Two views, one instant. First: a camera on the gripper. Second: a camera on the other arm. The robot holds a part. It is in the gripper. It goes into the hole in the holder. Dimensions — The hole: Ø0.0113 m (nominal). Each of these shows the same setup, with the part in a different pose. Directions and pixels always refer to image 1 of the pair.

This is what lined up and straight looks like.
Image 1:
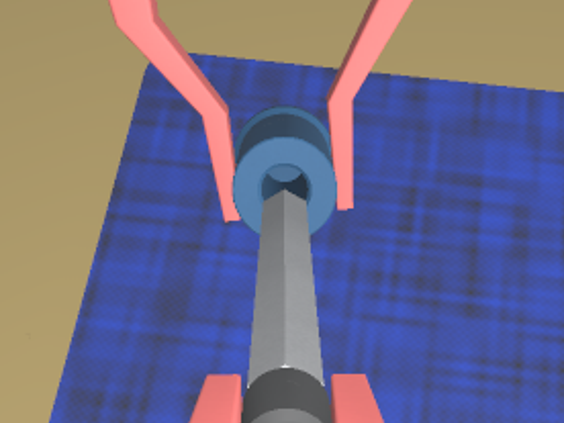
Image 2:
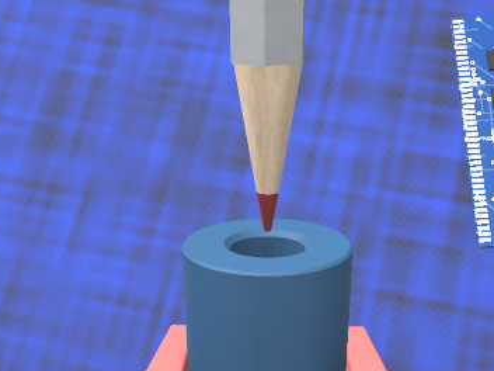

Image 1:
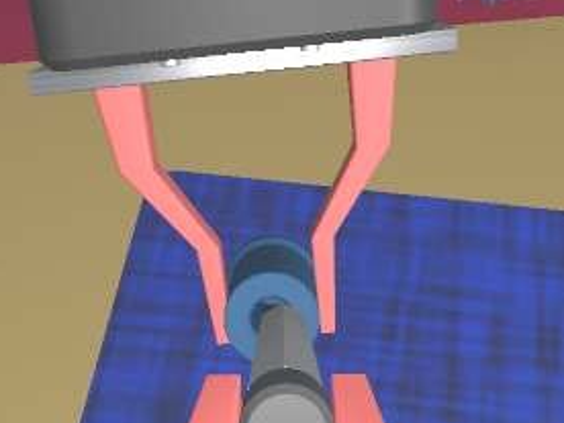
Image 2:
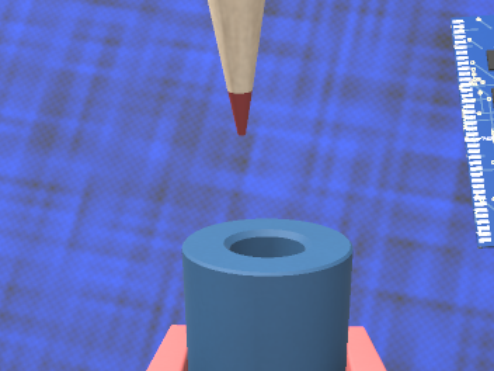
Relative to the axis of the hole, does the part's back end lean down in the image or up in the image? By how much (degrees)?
Up, 9 degrees
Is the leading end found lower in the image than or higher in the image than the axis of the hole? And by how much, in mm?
Higher, 4.9 mm
